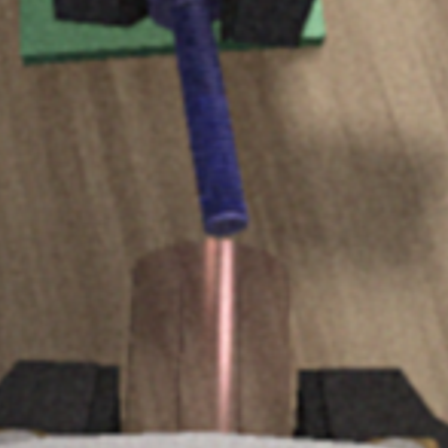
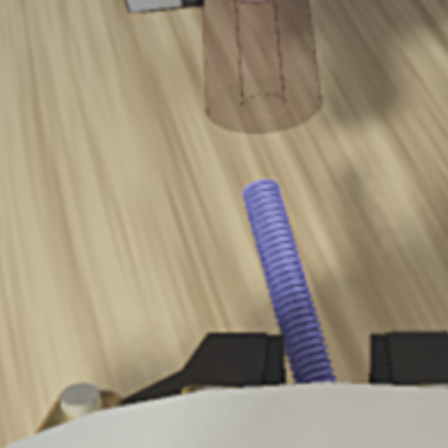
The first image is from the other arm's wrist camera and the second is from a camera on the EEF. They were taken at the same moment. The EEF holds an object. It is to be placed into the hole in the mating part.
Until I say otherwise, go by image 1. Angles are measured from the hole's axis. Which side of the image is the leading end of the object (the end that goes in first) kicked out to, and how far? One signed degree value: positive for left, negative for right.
-9.4°
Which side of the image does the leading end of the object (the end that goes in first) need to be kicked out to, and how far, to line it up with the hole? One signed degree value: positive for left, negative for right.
9.4°
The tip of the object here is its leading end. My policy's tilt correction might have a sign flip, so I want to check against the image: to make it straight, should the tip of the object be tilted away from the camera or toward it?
The tip should be tilted toward the camera.
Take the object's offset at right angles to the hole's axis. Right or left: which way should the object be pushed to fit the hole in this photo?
It should be pushed to the left.
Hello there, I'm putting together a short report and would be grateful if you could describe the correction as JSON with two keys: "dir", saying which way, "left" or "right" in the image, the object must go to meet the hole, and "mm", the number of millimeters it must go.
{"dir": "left", "mm": 1.7}
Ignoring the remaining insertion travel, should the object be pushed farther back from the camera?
No.
